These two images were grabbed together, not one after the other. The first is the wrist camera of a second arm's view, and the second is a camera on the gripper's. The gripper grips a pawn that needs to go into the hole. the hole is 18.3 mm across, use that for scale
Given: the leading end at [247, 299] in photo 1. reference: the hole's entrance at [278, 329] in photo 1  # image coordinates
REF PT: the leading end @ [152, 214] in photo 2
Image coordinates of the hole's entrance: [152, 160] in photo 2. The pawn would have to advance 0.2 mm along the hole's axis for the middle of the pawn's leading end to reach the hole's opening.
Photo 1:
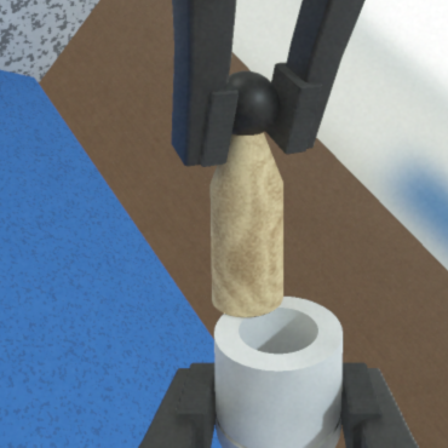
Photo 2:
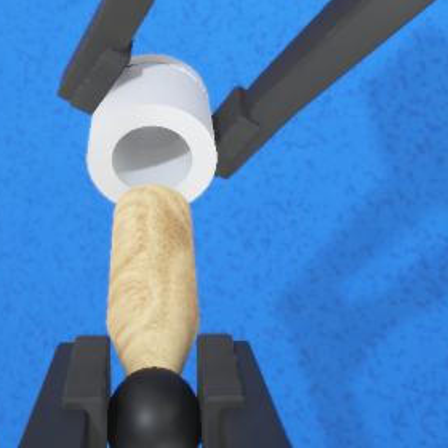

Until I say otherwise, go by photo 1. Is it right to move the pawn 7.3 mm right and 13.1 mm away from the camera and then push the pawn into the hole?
No. That move goes the wrong way. Move the pawn 7.3 mm right and 13.1 mm towards the camera. Then push it straight in.

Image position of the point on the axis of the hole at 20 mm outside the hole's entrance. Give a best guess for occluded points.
[278, 245]

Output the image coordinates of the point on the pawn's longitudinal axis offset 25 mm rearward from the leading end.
[247, 203]

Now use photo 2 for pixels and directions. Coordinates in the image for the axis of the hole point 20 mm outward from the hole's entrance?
[152, 222]

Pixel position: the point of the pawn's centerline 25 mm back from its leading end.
[153, 301]

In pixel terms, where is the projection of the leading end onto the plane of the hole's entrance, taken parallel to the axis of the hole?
[152, 213]

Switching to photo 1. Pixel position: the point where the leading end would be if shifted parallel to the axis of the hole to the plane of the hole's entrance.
[247, 299]

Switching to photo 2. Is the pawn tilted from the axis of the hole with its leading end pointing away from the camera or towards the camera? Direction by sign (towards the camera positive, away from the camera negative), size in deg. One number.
0

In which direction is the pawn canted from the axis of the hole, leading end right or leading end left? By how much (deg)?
0 deg
